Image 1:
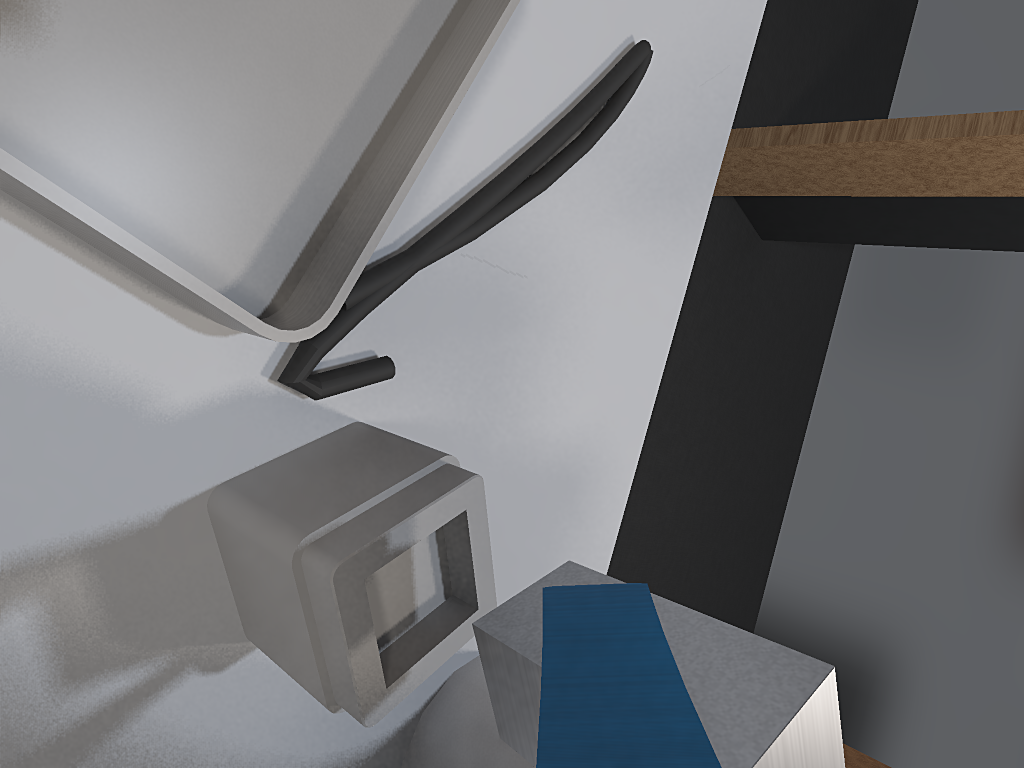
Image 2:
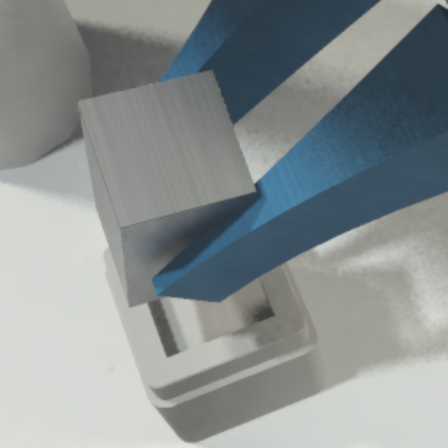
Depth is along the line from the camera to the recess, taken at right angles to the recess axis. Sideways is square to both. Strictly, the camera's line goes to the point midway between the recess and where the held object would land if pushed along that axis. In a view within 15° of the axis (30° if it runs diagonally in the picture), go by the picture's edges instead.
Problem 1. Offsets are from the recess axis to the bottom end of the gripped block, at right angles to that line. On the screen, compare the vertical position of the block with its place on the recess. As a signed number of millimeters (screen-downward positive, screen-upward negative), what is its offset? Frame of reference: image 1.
-2 mm
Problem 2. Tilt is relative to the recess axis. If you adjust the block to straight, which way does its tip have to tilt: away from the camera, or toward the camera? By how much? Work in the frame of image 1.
Toward the camera, 14.8 degrees
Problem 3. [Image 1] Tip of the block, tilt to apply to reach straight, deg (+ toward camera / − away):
14.8°
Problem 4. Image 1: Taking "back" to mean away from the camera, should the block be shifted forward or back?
forward
